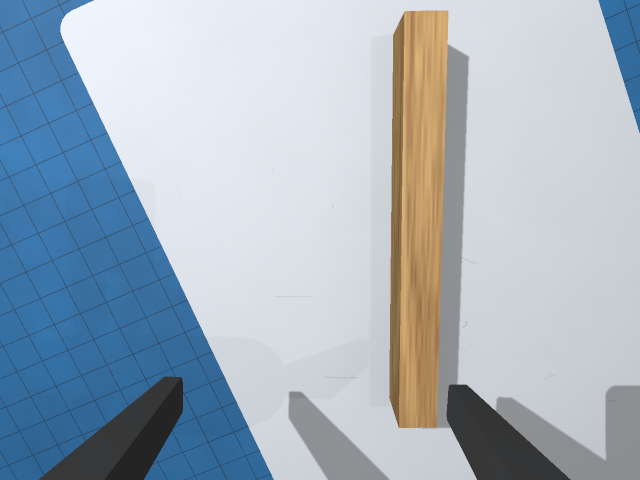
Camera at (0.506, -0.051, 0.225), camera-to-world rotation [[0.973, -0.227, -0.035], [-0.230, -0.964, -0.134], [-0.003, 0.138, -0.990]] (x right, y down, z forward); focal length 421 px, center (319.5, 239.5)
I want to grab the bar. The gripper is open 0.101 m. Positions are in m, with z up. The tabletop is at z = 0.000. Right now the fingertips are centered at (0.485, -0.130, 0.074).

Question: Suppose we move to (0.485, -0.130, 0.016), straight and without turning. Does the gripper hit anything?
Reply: Yes.
